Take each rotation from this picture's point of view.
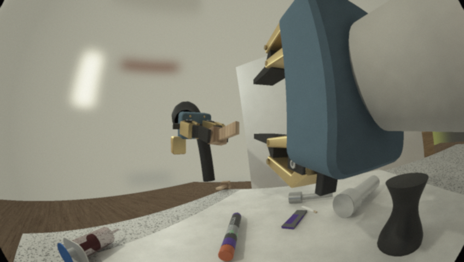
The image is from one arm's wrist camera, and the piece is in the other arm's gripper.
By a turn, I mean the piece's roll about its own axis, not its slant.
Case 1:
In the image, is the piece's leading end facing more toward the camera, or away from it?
Toward
